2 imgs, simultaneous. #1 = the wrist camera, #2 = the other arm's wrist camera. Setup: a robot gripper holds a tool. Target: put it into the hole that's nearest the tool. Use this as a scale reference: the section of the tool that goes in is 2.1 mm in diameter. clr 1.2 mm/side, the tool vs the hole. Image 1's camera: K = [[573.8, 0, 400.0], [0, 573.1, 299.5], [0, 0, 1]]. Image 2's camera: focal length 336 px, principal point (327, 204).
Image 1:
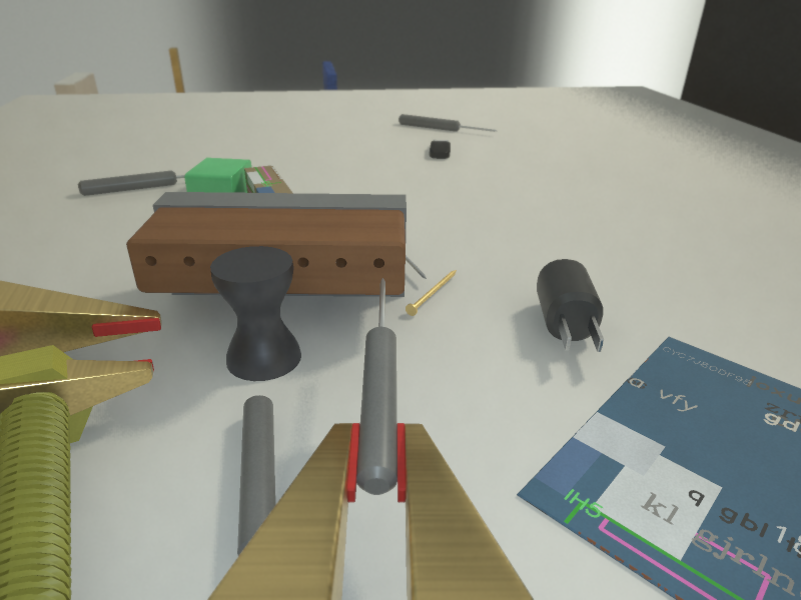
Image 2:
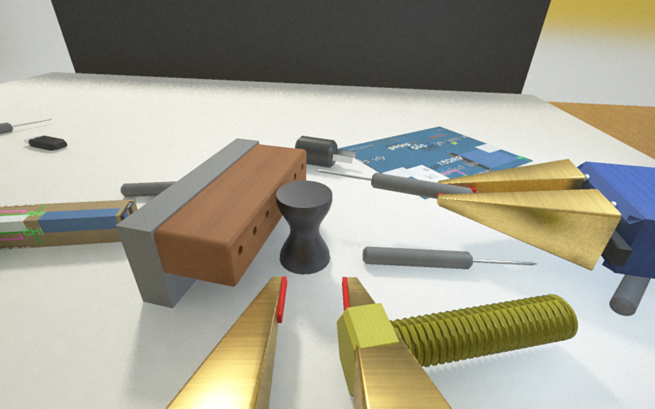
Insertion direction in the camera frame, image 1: [-0.01, -0.51, 0.86]
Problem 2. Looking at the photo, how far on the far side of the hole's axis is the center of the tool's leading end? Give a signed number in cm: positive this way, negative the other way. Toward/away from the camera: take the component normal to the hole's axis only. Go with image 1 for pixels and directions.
0.2
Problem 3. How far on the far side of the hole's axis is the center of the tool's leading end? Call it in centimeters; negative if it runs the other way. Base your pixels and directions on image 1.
0.2
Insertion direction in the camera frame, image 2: [-0.97, -0.15, 0.19]
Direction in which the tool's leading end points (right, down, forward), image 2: [-0.97, -0.18, 0.17]
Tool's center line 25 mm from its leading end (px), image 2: (352, 176)
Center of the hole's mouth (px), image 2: (302, 166)
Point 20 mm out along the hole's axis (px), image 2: (331, 170)
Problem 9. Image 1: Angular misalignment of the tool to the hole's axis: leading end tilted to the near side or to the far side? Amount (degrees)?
2° to the near side
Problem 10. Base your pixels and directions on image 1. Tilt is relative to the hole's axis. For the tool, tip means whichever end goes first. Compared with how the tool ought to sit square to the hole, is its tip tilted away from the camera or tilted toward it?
Toward it
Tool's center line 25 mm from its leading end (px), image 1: (381, 313)
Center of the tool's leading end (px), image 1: (382, 278)
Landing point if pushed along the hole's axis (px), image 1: (383, 267)
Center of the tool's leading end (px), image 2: (315, 170)
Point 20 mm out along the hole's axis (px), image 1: (377, 287)
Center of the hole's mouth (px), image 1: (378, 263)
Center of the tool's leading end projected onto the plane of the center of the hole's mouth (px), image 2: (303, 168)
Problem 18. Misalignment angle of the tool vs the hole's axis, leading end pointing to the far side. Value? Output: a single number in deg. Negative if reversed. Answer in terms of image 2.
-1
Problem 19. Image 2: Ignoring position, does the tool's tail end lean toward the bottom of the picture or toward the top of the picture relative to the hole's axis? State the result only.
Down
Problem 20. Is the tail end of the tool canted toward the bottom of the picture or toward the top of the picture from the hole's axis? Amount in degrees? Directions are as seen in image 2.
2° down
